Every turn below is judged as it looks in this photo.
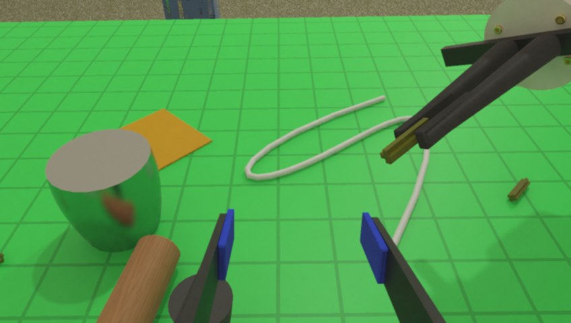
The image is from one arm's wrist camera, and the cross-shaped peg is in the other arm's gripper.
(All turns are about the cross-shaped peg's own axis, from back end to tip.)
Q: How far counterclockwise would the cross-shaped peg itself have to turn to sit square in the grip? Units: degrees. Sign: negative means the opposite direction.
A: 6
